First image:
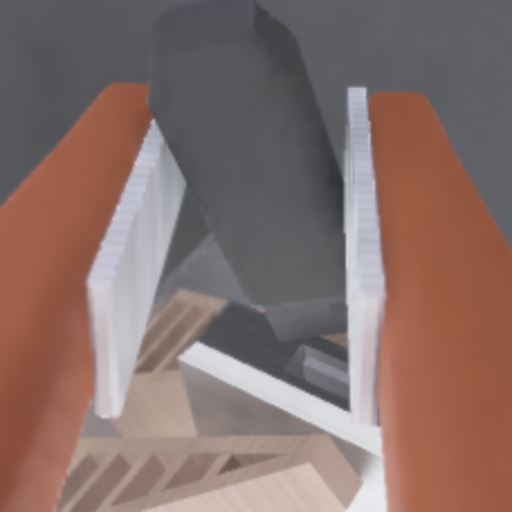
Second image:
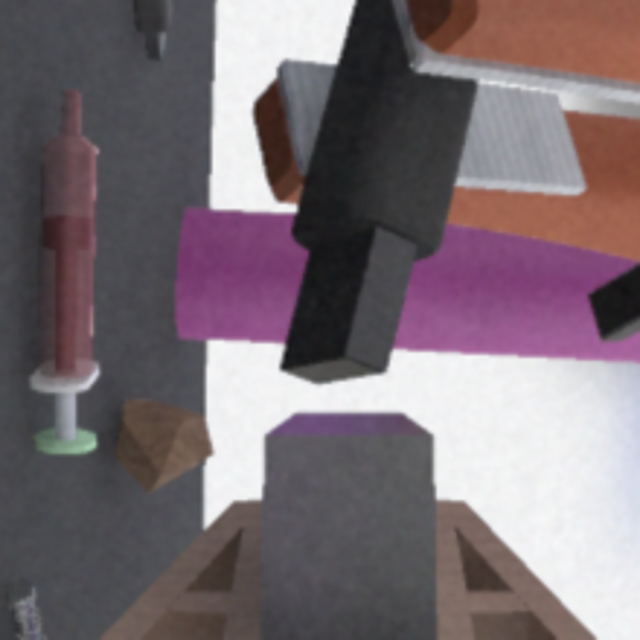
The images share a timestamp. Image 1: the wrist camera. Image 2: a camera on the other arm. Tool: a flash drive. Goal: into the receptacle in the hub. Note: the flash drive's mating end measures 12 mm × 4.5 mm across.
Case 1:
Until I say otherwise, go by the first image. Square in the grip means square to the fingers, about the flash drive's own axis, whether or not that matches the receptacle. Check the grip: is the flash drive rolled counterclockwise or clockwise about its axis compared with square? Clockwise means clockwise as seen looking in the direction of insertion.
Counterclockwise
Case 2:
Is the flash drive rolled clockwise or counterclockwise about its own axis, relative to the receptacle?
Counterclockwise
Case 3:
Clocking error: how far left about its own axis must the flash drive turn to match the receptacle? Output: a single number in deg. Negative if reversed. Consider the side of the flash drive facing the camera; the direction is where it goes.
32
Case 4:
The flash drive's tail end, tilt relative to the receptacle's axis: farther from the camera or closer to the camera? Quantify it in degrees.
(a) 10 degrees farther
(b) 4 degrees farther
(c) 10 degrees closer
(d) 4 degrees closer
c
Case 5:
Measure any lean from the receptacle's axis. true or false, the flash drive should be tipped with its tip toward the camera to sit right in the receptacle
true
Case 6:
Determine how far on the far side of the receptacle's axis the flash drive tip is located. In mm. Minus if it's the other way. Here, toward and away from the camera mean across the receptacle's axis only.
2.0
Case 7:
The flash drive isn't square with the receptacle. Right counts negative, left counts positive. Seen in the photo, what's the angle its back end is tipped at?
9°
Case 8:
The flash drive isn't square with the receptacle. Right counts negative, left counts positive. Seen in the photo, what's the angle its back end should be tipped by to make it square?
-9°
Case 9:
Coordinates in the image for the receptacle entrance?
x=332, y=374
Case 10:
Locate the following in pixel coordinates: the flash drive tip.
x=326, y=319
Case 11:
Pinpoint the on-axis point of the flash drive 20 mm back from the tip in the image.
x=286, y=223
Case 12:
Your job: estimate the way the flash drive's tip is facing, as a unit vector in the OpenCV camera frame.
[0.23, 0.73, 0.64]
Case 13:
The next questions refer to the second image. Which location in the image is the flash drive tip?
x=330, y=372
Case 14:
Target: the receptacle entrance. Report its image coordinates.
x=349, y=462
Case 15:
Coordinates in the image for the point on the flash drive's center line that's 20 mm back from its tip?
x=382, y=165
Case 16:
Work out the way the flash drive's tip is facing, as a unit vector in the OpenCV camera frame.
[-0.23, 0.94, -0.23]
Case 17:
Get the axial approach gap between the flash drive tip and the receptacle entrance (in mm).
7.6
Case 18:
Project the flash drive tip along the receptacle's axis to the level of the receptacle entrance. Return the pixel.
x=329, y=459
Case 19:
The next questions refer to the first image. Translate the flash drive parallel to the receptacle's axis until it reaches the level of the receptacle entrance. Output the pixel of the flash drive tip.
x=331, y=362
